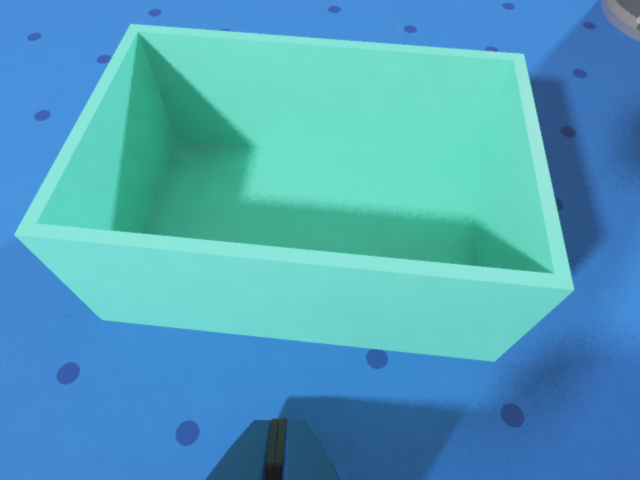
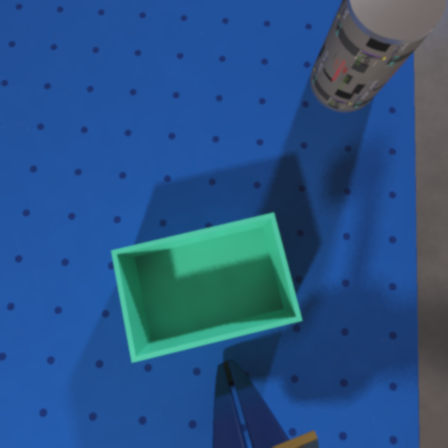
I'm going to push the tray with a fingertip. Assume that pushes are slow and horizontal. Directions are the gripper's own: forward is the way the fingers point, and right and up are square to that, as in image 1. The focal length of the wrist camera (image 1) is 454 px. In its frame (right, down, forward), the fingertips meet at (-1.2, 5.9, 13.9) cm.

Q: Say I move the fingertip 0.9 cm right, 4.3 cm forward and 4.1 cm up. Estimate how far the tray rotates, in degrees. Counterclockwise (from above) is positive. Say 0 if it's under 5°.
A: 0

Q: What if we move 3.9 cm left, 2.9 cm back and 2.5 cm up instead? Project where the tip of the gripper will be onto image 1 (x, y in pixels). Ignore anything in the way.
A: (98, 421)

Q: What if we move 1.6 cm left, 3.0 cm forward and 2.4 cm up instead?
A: (239, 320)

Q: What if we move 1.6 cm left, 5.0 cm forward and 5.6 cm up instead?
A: (242, 222)

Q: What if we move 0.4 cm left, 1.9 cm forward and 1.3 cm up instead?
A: (270, 364)
